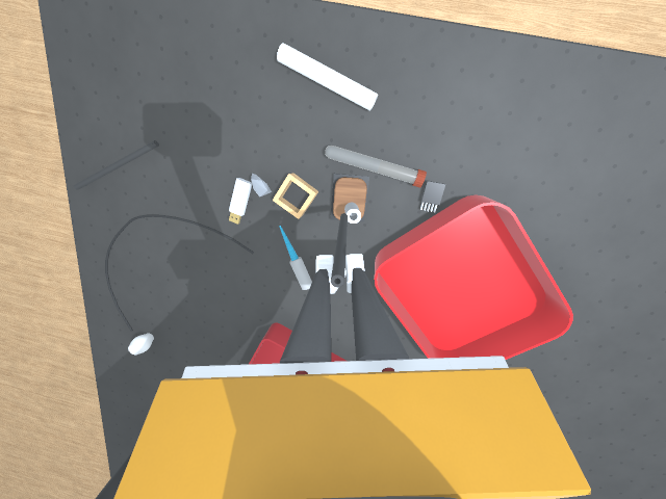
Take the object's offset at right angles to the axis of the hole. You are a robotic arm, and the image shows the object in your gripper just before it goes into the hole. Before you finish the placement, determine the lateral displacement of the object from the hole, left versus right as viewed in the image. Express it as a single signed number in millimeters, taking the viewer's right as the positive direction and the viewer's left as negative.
-9 mm
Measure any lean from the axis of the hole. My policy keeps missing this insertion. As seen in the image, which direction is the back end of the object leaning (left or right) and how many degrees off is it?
Left, 4 degrees
